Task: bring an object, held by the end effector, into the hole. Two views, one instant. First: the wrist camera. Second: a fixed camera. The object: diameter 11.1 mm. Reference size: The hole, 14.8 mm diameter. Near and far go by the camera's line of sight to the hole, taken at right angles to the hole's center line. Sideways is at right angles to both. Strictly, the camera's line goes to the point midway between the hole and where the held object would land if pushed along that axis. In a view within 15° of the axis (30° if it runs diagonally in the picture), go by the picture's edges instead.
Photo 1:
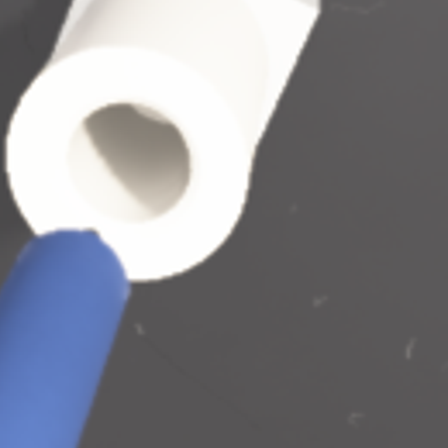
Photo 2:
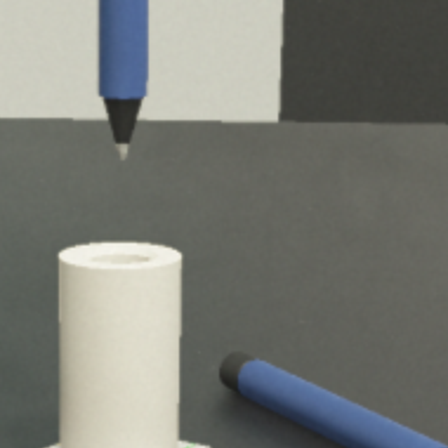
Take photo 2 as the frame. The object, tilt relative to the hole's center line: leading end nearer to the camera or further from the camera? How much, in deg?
0°
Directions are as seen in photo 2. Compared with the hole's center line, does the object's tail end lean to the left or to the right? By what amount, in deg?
0°
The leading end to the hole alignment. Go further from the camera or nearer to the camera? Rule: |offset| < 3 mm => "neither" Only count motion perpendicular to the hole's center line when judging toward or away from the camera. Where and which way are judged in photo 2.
neither
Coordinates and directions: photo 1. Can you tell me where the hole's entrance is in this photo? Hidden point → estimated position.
(127,167)
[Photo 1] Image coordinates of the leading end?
(93,230)
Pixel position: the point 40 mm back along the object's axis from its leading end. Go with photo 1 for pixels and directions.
(19,402)
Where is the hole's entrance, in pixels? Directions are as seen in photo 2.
(120,255)
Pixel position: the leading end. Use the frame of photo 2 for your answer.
(122,158)
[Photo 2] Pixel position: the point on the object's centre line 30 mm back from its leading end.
(123,19)
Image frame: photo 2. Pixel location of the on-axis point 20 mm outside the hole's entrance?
(120,167)
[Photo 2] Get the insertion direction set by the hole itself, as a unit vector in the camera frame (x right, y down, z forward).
[0.00, 0.93, 0.37]
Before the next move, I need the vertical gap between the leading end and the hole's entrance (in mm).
21.9 mm
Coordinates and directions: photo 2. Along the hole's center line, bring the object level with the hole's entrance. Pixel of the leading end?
(121,255)
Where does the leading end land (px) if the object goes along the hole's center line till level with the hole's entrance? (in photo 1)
(122,164)
